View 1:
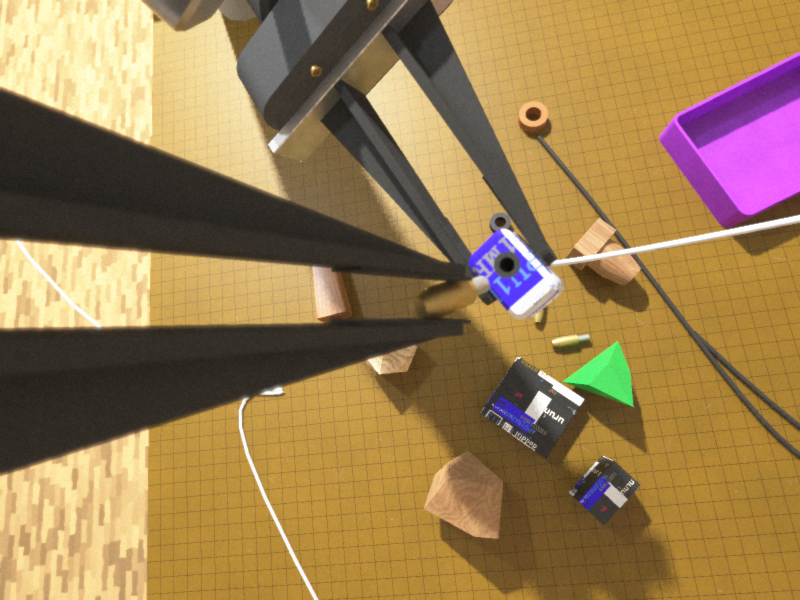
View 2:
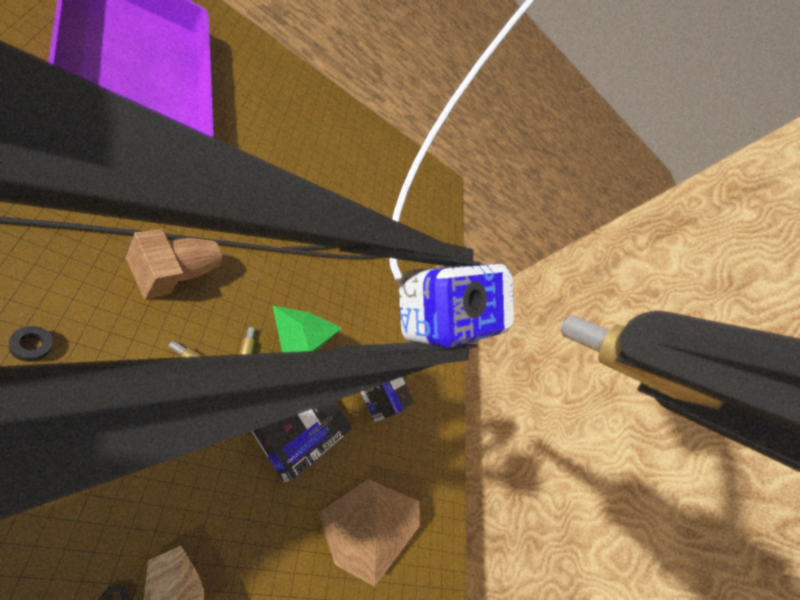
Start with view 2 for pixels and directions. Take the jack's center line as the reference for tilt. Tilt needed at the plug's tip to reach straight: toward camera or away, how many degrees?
Away, 2.6°
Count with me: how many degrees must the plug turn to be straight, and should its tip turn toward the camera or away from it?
2.6 degrees, away from the camera.
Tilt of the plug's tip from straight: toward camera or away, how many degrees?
Toward, 2.6°
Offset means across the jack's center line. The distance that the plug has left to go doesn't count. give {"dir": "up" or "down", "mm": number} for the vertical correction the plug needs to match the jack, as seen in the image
{"dir": "up", "mm": 4.8}
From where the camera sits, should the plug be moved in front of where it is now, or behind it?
in front
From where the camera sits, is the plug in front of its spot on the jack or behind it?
behind
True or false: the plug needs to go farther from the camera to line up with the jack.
False
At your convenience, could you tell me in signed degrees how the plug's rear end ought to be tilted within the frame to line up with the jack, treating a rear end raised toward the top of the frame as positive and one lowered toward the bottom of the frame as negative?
+18.4°
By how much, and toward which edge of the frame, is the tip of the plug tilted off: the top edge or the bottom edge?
18.4° toward the top edge
